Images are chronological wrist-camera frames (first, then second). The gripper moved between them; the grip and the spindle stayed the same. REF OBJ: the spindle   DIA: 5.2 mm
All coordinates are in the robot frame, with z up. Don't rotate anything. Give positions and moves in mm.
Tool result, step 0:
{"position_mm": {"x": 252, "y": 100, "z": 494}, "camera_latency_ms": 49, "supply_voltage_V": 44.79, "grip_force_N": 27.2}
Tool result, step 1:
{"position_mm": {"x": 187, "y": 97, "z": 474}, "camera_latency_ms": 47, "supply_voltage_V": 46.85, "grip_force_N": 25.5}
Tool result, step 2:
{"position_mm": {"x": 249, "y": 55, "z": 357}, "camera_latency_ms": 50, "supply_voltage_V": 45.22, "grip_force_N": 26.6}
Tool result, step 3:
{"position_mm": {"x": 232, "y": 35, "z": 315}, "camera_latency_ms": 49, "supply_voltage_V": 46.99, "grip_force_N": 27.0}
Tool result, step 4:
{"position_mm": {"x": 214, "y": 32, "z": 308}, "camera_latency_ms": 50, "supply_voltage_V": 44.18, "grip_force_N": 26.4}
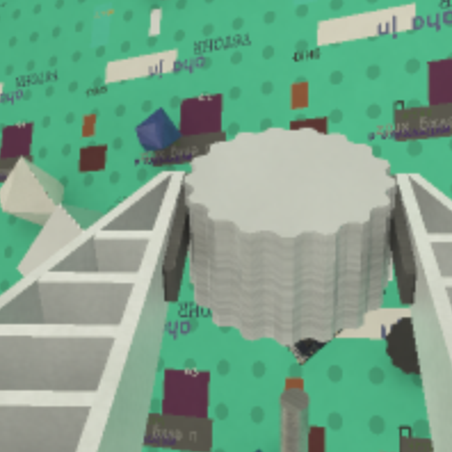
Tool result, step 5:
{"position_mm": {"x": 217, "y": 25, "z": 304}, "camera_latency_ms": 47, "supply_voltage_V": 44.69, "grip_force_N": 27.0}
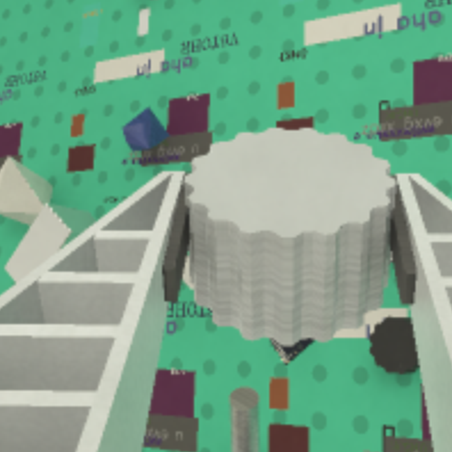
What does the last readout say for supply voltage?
44.69 V
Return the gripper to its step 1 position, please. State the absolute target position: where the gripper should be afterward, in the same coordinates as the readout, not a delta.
{"x": 187, "y": 97, "z": 474}
